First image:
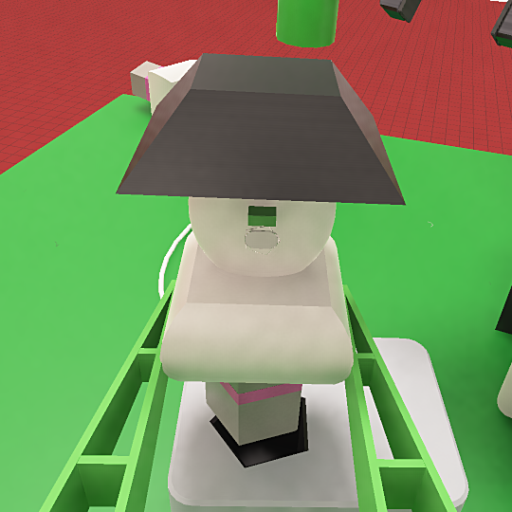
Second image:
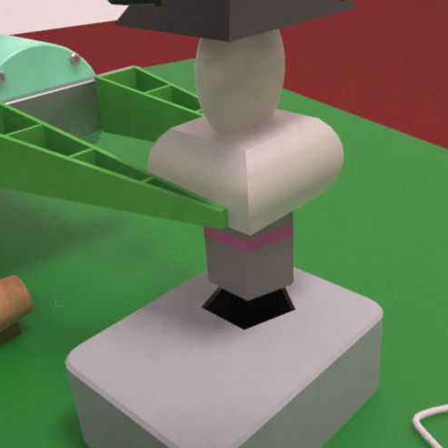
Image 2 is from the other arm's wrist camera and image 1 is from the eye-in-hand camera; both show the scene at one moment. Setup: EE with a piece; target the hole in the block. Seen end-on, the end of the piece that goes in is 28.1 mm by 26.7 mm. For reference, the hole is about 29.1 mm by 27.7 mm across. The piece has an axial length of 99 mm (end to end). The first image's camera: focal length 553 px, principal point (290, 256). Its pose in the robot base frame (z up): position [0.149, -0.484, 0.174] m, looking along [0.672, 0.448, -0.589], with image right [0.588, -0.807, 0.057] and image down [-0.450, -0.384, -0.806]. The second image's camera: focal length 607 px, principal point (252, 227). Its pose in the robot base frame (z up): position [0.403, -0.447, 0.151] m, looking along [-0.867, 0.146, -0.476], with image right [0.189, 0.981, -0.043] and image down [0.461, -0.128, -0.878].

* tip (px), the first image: (256, 406)
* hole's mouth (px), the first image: (263, 422)
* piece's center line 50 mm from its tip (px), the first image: (260, 274)
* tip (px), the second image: (252, 276)
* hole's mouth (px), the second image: (249, 299)
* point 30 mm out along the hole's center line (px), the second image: (245, 220)
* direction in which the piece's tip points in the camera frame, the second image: [0.04, 0.88, 0.48]
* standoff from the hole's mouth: 7.9 mm
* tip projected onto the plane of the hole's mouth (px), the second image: (253, 295)
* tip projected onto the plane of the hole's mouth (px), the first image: (255, 423)
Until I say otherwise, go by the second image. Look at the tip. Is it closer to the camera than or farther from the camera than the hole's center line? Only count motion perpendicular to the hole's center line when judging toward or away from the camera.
farther
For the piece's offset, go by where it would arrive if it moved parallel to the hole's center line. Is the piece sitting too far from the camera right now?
Yes
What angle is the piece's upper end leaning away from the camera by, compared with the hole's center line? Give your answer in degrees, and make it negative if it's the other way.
-0.1
